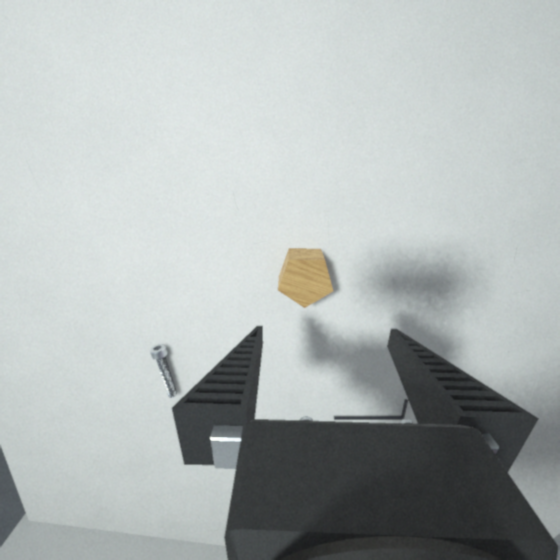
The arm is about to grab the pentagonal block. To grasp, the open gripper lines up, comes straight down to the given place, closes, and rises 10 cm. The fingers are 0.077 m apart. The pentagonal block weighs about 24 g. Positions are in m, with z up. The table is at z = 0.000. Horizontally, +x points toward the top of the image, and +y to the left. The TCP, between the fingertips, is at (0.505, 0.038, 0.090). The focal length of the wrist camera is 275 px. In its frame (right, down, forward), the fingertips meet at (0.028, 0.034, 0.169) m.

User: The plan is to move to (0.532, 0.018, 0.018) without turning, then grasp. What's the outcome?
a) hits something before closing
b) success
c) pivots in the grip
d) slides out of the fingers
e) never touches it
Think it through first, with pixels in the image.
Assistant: Open fingertips: (293, 255) and (389, 257)
Their height above the table: 0.018 m
Way in: a finger hits the pentagonal block at (289, 259).
Answer: a

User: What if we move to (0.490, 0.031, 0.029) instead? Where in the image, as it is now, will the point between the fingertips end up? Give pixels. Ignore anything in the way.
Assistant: (324, 306)

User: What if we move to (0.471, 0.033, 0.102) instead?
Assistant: (331, 394)
